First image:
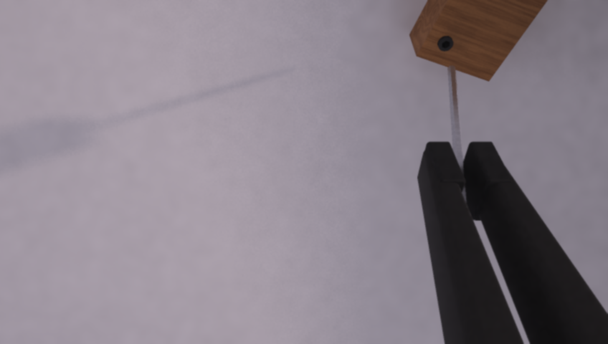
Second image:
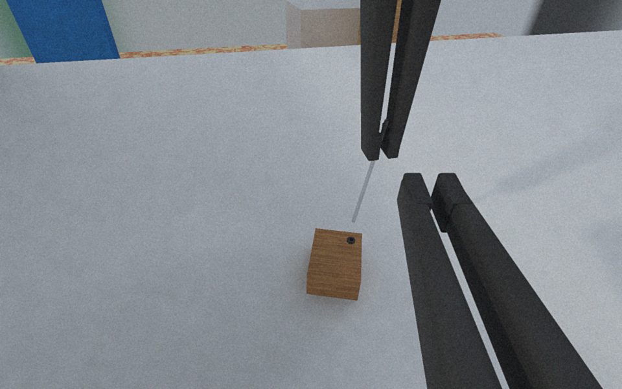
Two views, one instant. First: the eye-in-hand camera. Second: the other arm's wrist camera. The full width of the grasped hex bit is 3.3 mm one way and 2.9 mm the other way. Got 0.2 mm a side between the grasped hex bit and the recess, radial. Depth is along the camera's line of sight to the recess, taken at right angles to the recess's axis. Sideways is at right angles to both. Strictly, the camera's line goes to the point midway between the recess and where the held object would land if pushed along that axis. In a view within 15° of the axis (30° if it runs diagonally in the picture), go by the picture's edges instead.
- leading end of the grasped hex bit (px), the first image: [451, 68]
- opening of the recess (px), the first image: [445, 44]
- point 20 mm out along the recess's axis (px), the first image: [455, 66]
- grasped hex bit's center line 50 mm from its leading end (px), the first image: [457, 142]
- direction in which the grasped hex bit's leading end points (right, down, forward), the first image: [0.21, -0.68, 0.71]
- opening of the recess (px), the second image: [351, 239]
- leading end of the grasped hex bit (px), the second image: [353, 221]
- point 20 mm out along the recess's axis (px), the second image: [353, 221]
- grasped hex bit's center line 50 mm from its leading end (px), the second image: [371, 166]
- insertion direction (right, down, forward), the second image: [-0.02, 0.79, 0.62]
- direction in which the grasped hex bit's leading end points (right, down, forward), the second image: [-0.18, 0.81, 0.56]
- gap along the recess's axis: 17.3 mm
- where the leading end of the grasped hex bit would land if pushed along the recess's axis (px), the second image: [351, 237]
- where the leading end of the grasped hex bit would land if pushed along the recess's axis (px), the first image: [443, 49]

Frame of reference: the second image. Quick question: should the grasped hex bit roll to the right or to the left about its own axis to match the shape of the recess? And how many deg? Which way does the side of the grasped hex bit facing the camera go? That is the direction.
Can't tell exactly from this view: probably between 24 deg left and 11 deg right. A closer look or another angle would help.

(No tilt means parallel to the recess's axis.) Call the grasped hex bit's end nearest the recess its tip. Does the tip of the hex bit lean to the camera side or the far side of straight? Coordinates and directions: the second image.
It leans to the camera side, by 5°.

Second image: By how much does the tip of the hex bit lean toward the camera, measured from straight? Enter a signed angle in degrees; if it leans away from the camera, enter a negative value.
5°

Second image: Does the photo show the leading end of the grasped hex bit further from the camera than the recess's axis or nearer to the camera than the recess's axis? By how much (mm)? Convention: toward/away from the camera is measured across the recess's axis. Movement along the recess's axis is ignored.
further, 2.6 mm

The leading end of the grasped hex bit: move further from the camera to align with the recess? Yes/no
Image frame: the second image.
no

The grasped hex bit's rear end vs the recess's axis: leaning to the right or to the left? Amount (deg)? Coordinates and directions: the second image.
right, 8 deg

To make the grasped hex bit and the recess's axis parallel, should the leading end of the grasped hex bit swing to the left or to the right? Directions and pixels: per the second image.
right
